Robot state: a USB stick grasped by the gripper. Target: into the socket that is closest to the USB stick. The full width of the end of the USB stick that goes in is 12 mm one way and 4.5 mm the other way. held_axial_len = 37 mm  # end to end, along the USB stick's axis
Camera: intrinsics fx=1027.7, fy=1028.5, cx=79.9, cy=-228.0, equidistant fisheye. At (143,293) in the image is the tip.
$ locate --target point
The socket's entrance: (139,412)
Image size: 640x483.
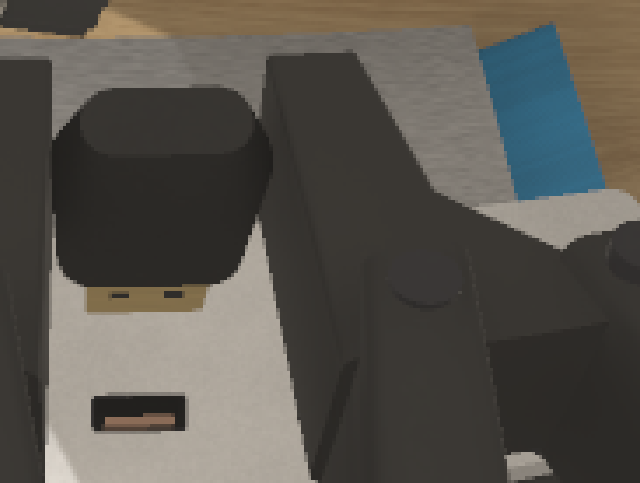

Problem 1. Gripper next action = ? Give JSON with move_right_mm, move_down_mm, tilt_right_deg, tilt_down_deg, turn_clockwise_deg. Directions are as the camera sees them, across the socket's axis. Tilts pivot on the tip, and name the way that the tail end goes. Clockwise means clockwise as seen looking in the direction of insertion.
{"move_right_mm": 1.6, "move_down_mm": 3.0, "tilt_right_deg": 0, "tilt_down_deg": 0, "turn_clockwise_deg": 0}

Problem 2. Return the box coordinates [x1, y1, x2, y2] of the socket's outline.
[93, 394, 185, 430]

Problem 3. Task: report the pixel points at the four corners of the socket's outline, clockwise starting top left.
(93,396), (184,394), (185,428), (93,430)

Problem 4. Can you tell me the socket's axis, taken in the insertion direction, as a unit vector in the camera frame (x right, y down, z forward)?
[0.00, 0.76, 0.65]

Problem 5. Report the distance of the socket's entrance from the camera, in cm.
15.1 cm

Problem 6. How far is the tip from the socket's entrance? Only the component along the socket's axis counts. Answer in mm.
Unclear from nearly end-on: roughly 39 to 55 mm. A side view would settle it.

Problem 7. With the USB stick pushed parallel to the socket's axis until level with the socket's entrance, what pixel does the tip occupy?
(127,393)
